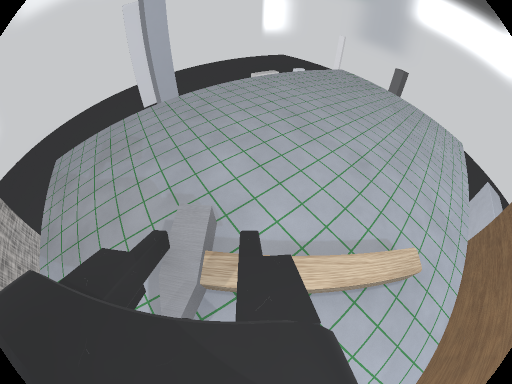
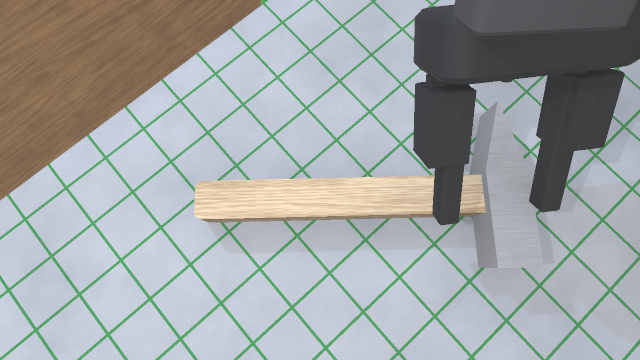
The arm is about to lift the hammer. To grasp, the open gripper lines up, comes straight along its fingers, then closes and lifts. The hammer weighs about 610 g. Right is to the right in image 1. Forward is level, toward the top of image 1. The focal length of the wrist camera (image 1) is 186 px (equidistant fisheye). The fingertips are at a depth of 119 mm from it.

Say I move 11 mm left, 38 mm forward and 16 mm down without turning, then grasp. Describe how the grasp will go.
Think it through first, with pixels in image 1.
Open fingertips: (174, 206) and (229, 206)
Their height above the table: 20 mm
Way in: clear.
The fingers overlap it by 22 mm from their tips.
Width at the pads: 30 mm
Once gripped, the pads press on it about 5° from head-on.
Weight: about 610 g
Center of mass: (201, 264)
That's more twist than the pads can resist.
Answer: It swings in the fingers, since they grip too far from its center of mass.

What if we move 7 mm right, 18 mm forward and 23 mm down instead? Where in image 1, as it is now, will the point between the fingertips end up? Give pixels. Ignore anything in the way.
(220, 232)
